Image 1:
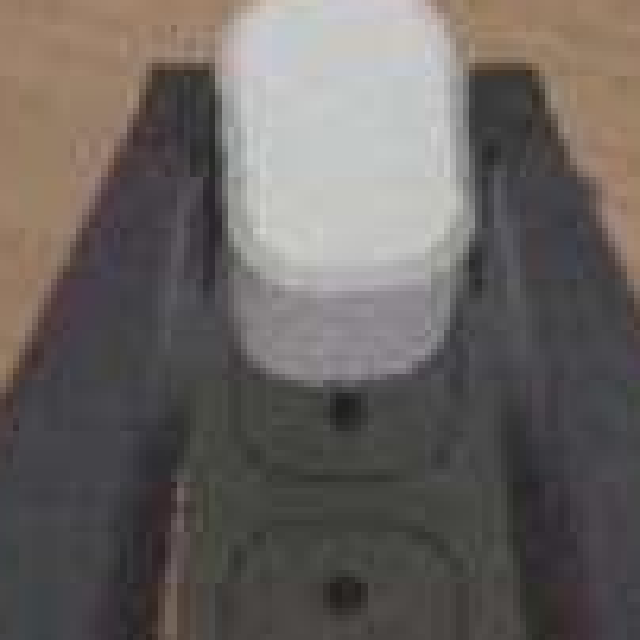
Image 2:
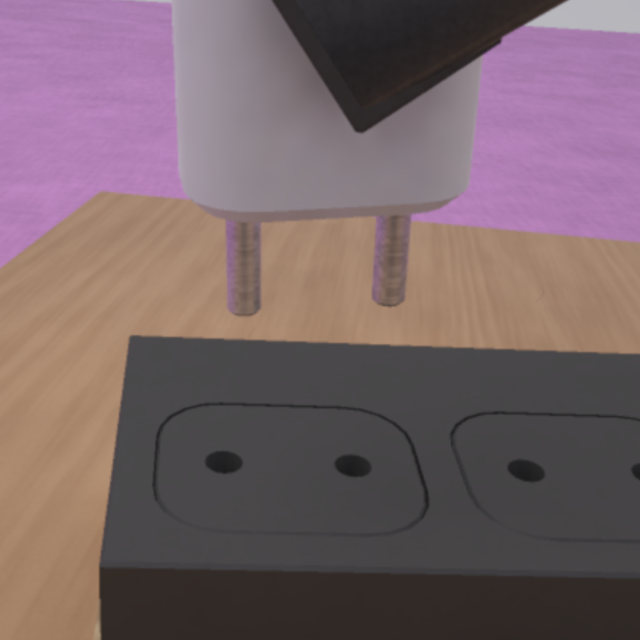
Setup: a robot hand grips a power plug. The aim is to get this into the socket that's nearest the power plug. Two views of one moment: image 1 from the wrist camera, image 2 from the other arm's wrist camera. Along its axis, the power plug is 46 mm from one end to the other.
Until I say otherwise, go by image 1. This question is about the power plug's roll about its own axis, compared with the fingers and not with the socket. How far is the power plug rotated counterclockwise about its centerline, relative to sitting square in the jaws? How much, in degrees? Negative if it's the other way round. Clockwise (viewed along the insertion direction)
5
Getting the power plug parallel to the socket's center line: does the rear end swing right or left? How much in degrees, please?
2 degrees left
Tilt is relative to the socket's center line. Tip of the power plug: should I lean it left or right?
Right.
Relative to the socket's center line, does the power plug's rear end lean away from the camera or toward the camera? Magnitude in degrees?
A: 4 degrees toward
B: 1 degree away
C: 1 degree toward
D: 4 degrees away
D
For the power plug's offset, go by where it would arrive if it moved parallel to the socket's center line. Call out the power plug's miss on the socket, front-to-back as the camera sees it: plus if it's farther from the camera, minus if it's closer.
-1.2 mm
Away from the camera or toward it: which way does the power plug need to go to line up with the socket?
away
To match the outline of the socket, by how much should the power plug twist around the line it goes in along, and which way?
Clockwise, 6°.
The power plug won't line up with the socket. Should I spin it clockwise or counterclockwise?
Spin it 6° clockwise.
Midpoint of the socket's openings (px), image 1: [346, 344]
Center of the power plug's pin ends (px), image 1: [329, 295]
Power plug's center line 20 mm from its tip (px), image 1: [335, 230]
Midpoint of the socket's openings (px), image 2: [288, 463]
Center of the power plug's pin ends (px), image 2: [316, 305]
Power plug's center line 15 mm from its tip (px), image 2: [320, 195]
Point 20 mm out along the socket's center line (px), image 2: [301, 345]
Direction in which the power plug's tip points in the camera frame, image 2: [0.01, 0.87, 0.49]
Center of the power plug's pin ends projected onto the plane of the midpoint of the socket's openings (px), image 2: [298, 473]
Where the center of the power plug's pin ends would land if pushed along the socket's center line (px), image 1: [330, 352]
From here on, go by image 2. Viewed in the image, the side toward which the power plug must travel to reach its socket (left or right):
Left
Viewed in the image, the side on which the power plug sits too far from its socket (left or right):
Right
